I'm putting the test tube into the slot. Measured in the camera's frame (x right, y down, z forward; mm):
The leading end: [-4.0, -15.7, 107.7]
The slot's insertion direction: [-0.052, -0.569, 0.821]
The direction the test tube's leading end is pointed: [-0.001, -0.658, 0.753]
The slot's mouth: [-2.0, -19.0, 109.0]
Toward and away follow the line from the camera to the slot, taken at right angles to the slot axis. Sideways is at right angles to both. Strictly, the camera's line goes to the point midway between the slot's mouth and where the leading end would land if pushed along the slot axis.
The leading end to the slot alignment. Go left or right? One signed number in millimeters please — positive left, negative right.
-2
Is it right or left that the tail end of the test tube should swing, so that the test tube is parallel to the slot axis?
Right
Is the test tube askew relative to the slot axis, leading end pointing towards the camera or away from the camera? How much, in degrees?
6 degrees towards
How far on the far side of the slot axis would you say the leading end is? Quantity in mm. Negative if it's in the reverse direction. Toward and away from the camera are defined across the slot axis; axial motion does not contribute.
2
